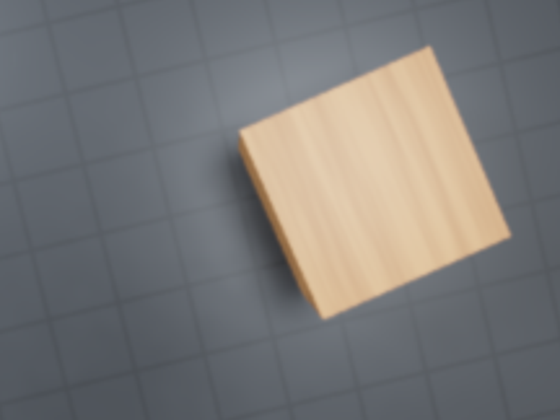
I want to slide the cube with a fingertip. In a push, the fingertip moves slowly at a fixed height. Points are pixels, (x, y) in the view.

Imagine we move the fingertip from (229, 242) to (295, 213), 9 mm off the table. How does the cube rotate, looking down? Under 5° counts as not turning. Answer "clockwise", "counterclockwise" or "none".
none
